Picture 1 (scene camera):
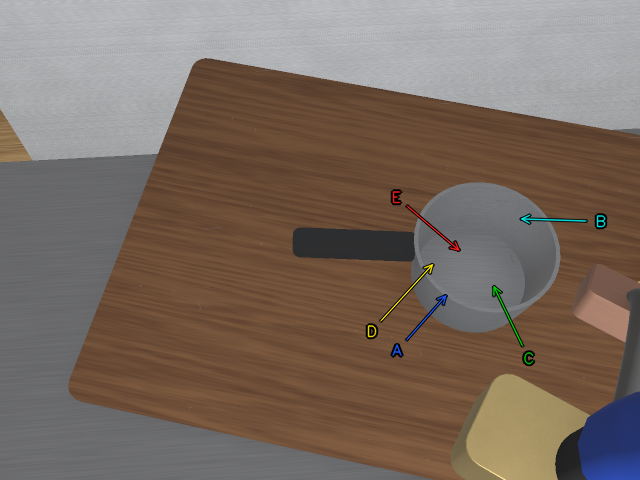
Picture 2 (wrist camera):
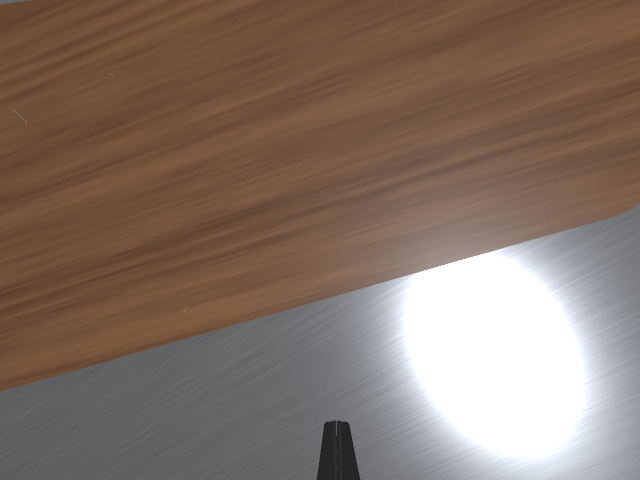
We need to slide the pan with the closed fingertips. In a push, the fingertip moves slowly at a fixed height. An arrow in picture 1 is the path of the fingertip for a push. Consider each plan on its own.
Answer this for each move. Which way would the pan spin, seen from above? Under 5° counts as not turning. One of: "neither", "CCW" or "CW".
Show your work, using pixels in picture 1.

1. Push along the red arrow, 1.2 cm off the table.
Center of mass: (468, 264)
Path: (407, 206) to (458, 250)
Looking along the push, its line passes 1.3 cm left of the center of mass.
Pushing on the left turns it clockwise.
Answer: CW

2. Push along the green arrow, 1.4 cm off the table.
Center of mass: (468, 264)
Path: (522, 345) to (494, 286)
Looking along the push, its line passes 1.9 cm right of the center of mass.
Pushing on the right turns it counterclockwise.
Answer: CCW
